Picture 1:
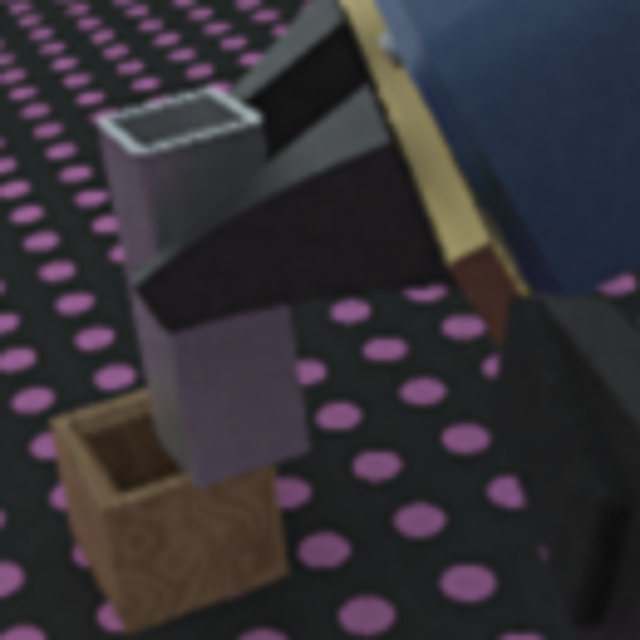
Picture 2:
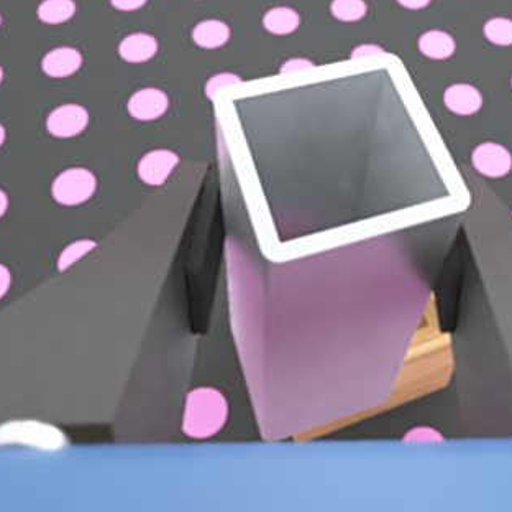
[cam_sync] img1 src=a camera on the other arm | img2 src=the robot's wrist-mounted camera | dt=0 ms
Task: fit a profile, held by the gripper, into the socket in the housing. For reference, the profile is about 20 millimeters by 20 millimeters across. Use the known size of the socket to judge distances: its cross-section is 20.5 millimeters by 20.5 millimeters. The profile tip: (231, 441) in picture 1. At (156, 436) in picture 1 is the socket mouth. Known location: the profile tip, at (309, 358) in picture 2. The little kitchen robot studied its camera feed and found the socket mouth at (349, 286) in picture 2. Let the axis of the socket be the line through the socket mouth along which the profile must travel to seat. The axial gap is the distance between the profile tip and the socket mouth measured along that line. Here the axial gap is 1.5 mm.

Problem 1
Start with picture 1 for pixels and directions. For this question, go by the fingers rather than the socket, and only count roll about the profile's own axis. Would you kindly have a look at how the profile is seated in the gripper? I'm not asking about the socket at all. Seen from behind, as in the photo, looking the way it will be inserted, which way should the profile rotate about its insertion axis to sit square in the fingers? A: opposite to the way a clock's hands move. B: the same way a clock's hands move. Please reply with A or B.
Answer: B

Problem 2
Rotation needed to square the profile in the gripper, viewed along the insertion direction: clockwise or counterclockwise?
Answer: Clockwise

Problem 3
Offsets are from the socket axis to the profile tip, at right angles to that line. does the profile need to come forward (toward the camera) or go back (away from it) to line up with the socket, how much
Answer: back, 7 mm

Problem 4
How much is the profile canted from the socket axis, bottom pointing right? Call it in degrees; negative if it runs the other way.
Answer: 1

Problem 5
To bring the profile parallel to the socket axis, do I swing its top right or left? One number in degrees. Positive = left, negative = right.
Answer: -1

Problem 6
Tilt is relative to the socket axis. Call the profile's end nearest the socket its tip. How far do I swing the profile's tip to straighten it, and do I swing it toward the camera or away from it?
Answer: 4°, away from the camera

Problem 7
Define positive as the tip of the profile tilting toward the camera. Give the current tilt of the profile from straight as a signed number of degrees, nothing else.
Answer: 4

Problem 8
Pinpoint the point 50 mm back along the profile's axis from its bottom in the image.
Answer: (183, 158)

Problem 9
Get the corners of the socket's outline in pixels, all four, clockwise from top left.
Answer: (81, 425), (190, 389), (236, 447), (119, 487)

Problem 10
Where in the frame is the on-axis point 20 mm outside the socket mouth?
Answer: (139, 334)

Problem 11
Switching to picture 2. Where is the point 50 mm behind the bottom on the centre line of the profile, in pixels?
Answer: (333, 181)

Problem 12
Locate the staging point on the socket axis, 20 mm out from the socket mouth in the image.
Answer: (353, 228)

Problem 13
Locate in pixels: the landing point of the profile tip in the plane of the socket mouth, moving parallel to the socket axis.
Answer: (309, 361)

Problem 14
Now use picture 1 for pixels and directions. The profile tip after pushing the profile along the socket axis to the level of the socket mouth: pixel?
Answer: (232, 448)

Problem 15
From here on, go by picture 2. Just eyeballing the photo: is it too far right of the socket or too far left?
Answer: It's too far left.

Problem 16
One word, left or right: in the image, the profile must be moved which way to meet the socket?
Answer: right

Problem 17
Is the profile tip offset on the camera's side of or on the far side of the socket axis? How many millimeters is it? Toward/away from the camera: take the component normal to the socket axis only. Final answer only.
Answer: Camera's side, 13 mm

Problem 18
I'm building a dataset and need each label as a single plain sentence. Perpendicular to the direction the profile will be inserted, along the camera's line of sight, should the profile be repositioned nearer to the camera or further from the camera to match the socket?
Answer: It should be repositioned further from the camera.
